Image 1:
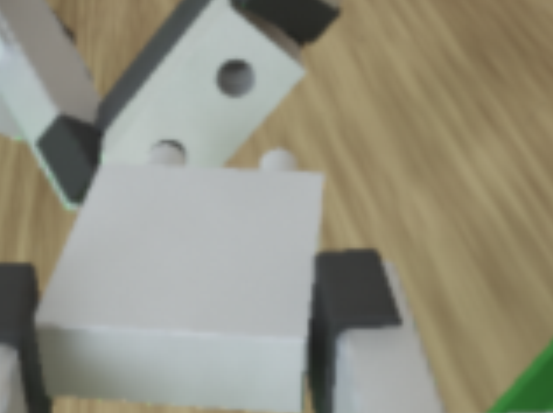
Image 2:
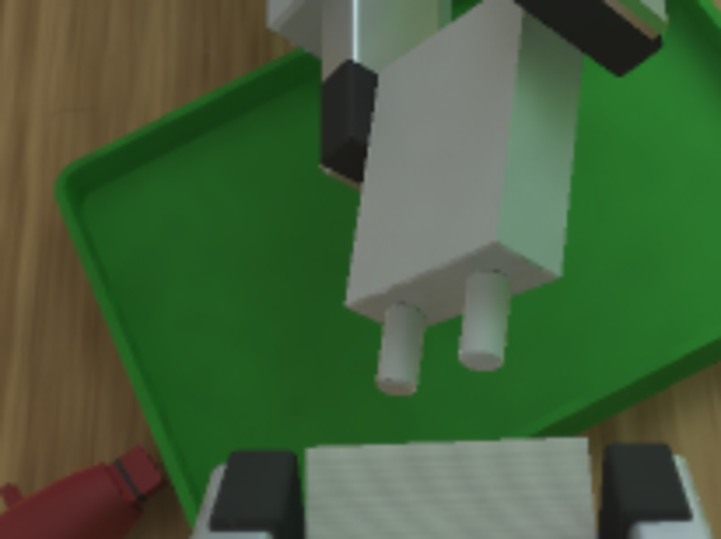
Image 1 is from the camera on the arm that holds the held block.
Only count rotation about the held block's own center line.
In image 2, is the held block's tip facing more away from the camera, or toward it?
Toward
